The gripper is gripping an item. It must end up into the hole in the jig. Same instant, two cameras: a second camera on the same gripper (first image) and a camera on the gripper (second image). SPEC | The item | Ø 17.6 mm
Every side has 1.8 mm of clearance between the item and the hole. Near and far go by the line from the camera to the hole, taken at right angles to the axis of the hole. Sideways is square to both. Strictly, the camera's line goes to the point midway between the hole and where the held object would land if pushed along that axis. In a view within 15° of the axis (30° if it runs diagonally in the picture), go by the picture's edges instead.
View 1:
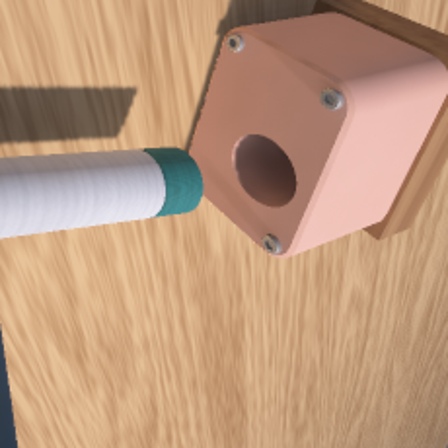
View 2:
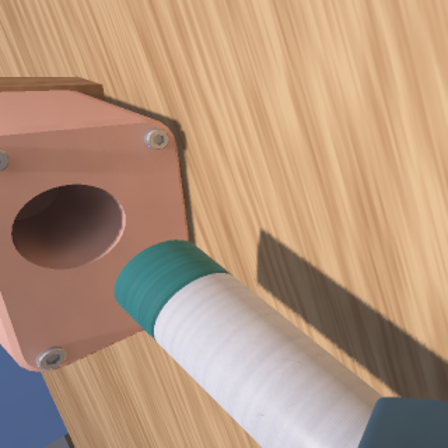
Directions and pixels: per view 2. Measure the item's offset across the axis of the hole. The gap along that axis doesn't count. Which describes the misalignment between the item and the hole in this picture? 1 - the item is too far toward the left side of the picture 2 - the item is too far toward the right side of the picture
2

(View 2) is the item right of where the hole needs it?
yes

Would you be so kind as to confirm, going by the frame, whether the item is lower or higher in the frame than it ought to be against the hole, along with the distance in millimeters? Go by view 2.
Lower, 2.7 mm

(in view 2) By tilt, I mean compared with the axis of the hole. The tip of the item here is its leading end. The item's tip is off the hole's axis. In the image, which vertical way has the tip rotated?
Up
